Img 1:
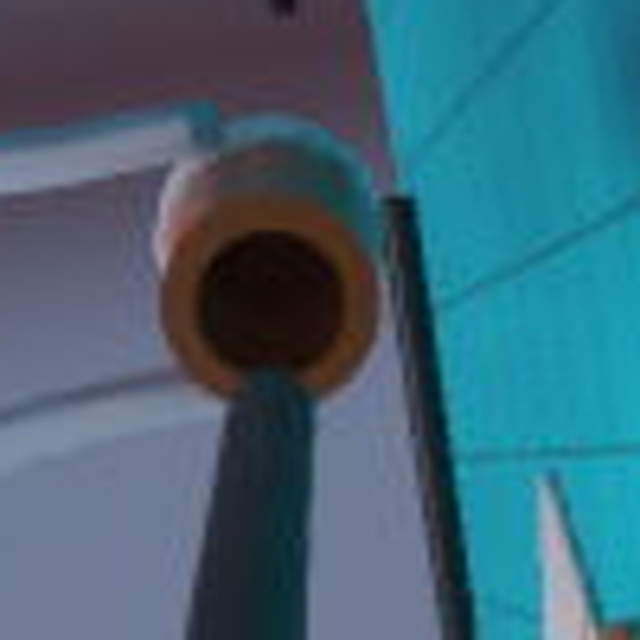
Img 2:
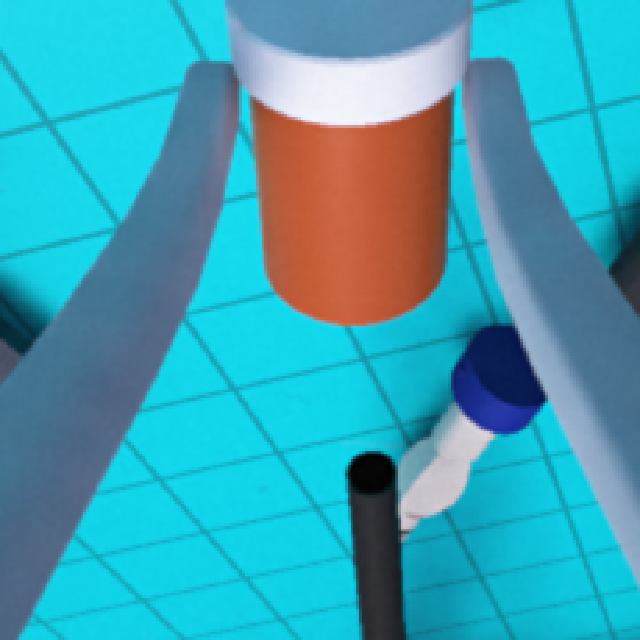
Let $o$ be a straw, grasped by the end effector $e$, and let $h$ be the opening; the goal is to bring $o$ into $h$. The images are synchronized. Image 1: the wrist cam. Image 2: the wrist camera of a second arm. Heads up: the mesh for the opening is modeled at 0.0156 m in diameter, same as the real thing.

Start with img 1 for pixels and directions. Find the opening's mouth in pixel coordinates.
[270, 305]
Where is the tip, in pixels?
[271, 411]
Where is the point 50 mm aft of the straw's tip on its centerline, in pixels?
[251, 587]
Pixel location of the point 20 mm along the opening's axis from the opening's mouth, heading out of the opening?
[270, 353]
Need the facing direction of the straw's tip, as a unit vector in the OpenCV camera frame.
[0.01, -0.36, 0.93]
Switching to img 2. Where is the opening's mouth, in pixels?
[355, 252]
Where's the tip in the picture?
[371, 473]
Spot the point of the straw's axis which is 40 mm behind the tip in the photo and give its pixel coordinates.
[382, 619]
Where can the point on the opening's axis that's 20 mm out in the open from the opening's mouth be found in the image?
[357, 357]
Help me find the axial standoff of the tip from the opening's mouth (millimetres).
46.8 mm
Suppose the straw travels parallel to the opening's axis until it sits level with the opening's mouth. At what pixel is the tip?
[368, 248]
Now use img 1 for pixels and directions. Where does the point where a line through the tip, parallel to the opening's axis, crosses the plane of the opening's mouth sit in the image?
[271, 289]
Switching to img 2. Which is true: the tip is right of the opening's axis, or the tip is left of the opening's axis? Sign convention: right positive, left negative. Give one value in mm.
1.6
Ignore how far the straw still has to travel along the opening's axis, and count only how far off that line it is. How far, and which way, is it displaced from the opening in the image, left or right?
1.6 mm right
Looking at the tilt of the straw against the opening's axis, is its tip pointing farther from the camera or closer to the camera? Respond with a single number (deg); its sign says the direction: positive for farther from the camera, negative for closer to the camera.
1
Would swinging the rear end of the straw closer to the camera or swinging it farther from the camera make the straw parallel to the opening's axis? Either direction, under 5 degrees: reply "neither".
neither
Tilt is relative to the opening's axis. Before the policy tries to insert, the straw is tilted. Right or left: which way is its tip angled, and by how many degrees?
Left, 2 degrees
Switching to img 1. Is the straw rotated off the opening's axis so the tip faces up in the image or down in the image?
down
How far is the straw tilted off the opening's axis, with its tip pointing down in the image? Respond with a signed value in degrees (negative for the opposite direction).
2
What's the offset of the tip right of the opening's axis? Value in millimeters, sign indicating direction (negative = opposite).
0.1
